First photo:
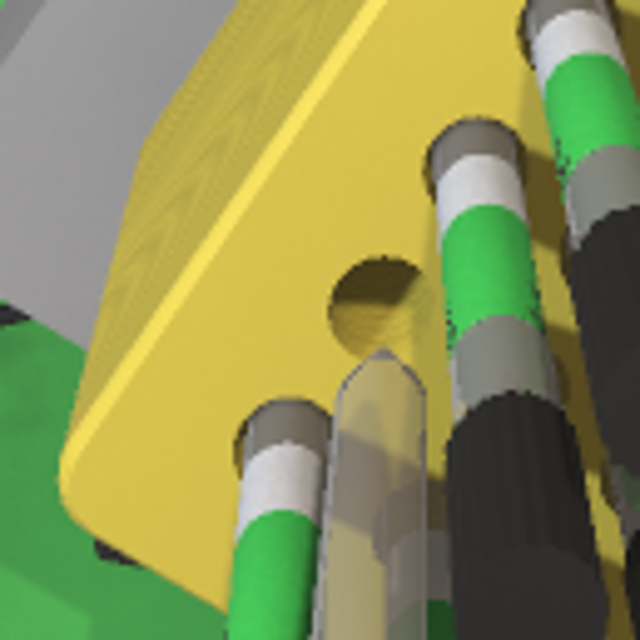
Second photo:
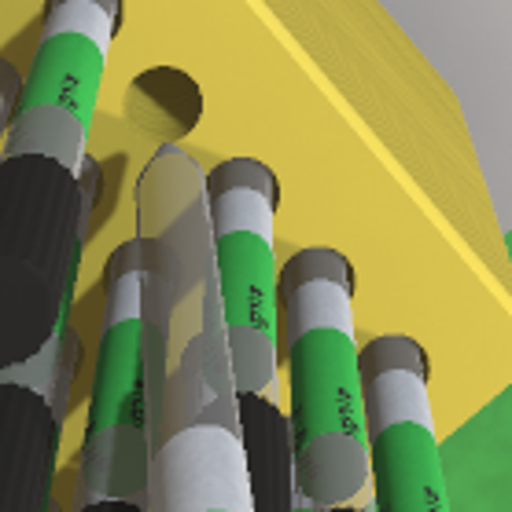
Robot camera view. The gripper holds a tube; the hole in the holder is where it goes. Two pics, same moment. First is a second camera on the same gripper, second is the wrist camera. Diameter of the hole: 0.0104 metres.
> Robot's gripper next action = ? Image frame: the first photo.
Tilt the tube's rear end 2° right and 7° to the far side, pivoting on its tip. Move the tube 1.2 mm to the far side. Then slide it straight in.
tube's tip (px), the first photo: (383, 359)
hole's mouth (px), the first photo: (381, 309)
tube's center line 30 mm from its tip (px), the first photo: (371, 602)
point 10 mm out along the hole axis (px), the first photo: (383, 382)
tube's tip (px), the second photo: (166, 149)
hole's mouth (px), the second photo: (162, 105)
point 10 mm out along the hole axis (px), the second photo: (156, 153)
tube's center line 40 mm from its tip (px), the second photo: (192, 423)
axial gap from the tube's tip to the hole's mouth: 8.7 mm
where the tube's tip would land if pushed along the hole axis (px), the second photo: (171, 108)
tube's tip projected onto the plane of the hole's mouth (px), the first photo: (382, 296)
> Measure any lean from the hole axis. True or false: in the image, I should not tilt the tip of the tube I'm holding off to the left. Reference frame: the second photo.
True
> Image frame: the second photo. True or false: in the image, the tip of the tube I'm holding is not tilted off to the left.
False
